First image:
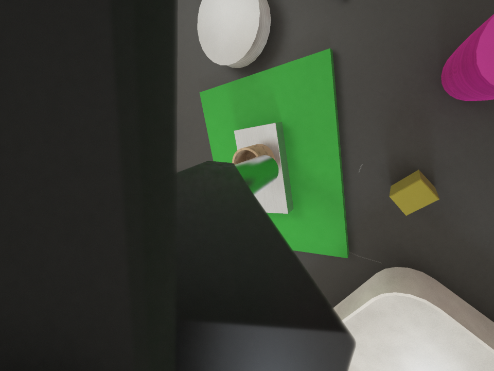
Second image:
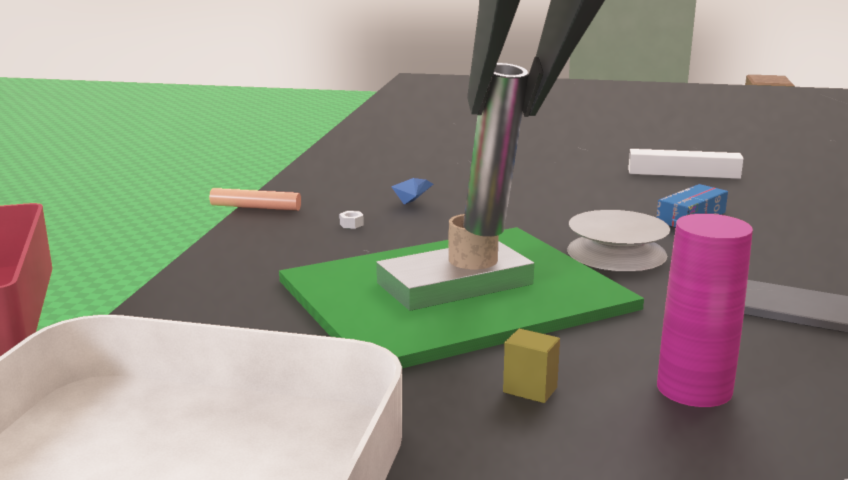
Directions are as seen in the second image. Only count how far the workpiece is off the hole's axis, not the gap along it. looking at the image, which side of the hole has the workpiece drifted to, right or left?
right

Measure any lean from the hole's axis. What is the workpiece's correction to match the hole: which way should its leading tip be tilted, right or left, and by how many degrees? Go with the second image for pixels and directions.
Right, 6 degrees

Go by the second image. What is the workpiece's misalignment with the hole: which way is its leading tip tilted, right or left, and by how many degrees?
Left, 6 degrees

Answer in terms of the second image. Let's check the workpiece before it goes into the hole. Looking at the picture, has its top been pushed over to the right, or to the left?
Right

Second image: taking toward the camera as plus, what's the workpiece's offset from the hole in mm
+19.0 mm

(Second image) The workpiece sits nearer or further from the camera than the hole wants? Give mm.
Nearer, 19.0 mm.

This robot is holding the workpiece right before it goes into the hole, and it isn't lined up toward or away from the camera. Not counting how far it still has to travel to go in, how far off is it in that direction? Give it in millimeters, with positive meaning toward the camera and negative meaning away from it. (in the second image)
+19.0 mm

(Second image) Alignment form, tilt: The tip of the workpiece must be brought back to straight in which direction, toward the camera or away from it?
The tip must be brought back 7° toward the camera.

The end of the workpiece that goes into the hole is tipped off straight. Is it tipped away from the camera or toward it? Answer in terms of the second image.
away
